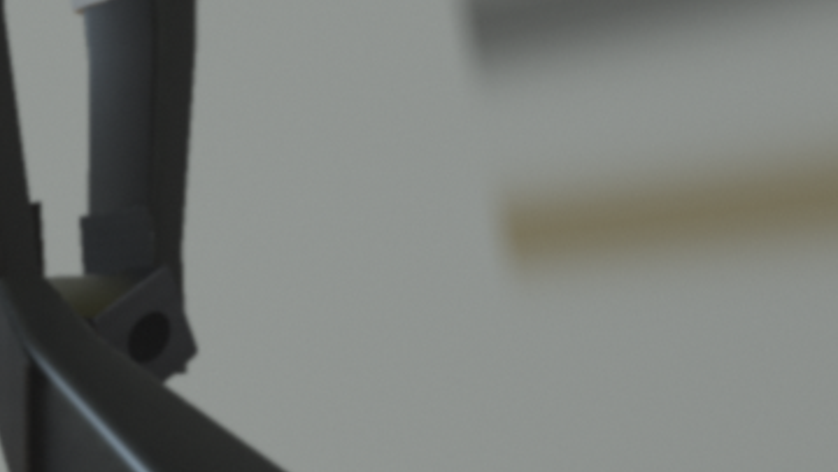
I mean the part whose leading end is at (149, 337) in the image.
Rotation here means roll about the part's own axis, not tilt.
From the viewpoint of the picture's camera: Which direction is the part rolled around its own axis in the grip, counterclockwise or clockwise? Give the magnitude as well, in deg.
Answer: 25 deg counterclockwise
